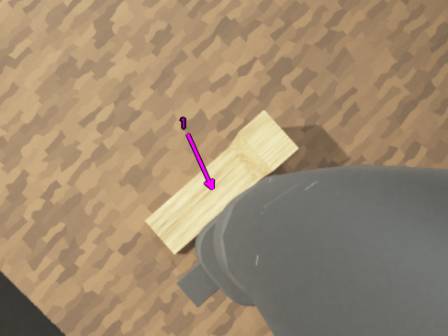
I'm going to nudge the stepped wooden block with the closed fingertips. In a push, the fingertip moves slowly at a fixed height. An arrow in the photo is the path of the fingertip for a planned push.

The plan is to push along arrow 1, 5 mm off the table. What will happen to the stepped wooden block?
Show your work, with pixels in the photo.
The push goes from (188, 134) to (212, 188).
In the photo, it goes mostly down.
The center of mass is at (235, 170).
The push's line passes left of the center of mass.
Pushing down, left of the center of mass, turns it counterclockwise.
Answer: It slides, and turns counterclockwise by about 25° (seen from above).
